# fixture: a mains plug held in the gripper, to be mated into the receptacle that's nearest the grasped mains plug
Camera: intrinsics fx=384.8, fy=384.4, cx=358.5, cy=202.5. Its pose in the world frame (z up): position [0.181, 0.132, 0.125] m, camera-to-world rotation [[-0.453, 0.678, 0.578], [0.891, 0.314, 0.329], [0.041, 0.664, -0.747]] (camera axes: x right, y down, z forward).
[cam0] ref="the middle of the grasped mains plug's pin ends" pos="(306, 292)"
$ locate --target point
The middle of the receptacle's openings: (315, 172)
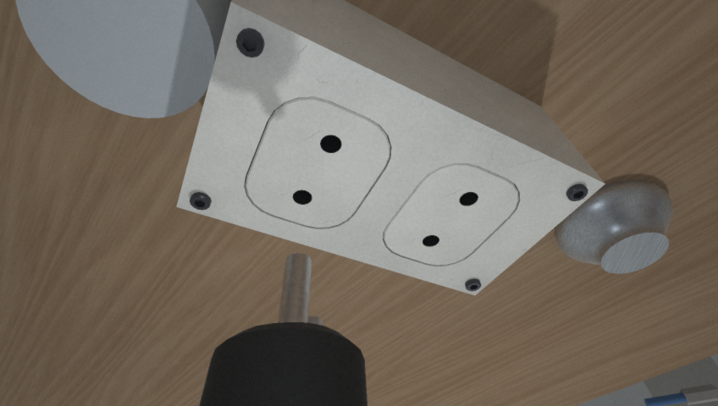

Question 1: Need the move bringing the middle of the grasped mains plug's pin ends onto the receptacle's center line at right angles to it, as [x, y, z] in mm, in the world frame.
[0.2, 0.3, 0.0]
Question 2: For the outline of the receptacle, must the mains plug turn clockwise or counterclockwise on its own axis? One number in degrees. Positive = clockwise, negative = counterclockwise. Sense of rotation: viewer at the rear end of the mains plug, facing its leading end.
29
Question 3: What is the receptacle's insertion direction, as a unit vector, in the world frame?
[0.00, 0.00, -1.00]
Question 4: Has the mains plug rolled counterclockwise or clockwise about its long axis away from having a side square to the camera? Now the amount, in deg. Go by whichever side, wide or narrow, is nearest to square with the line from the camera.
counterclockwise, 10°
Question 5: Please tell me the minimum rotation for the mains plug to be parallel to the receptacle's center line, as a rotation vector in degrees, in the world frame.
[0, 0, 0]
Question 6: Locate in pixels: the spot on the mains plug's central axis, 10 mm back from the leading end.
(302, 342)
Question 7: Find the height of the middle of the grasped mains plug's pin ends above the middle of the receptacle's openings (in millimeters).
37 mm
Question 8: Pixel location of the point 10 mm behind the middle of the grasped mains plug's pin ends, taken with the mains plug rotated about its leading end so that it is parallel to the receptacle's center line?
(302, 342)
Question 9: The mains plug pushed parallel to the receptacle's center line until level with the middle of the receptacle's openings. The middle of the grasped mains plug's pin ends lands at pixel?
(315, 171)
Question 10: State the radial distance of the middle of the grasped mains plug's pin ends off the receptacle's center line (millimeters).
0 mm
